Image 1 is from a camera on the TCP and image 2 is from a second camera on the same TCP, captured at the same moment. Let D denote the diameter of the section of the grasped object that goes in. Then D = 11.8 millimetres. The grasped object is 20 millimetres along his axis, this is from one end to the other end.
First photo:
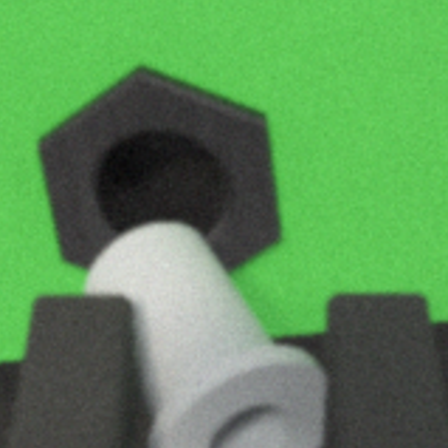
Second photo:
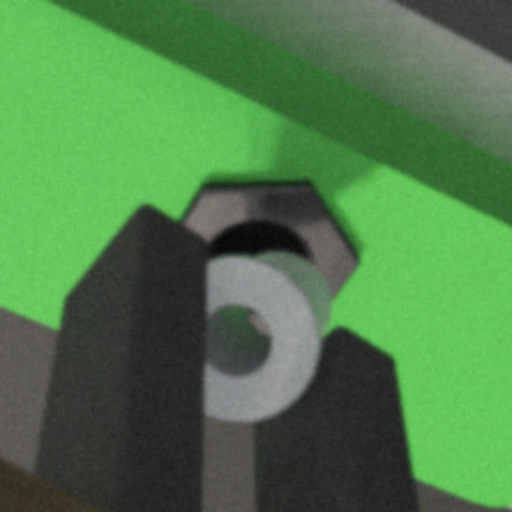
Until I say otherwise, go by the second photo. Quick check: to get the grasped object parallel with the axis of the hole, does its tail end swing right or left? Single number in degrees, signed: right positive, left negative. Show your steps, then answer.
Tip at (278, 305)
20 mm back along its center line: (236, 339)
If it were straight, that would be at (289, 425)
The difference has a component of 45.3 px left
At about 10.3 px/mm, that's 45.3 / 10.3 = 4.4 mm
Its tail end leans asin(4.4 / 20) = 13° that way, so its tip points right
=> 13
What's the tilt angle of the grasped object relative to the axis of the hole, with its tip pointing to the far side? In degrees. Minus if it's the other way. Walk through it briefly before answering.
Tip at (278, 305)
20 mm back along its center line: (236, 339)
If it were straight, that would be at (289, 425)
The difference has a component of 71.6 px to the near side
At about 7.95 px/mm, that's 71.6 / 7.95 = 9.0 mm
Its tail end leans asin(9.0 / 20) = 27° that way, so its tip points to the far side
=> 27
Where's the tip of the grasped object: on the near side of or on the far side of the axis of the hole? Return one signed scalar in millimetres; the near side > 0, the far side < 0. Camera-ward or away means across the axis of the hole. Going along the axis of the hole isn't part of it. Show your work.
The second photo: tip at (278, 305), hole at (256, 268)
The first photo: tip at (146, 277), hole at (160, 196)
Let g be the gap along the axis, d the offset away from the second photo's camera, and s the offset to the right in the second photo
s ≈ 2.1 mm
In the second photo it looks 4.3 mm out along the axis: 0.57 g + 0.82 d - 0.01 s = 4.3
In the first photo it looks 7.2 mm out along the axis: 0.48 g - 0.56 d + 0.67 s = 7.2
Solving: g = 10.1 mm, d = -1.7 mm
=> 1.7
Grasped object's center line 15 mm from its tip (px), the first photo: (219, 392)
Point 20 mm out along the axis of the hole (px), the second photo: (264, 376)
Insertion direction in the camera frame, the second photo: [0.00, -0.62, 0.78]
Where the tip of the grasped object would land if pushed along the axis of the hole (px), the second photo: (274, 254)
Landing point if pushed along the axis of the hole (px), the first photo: (155, 221)
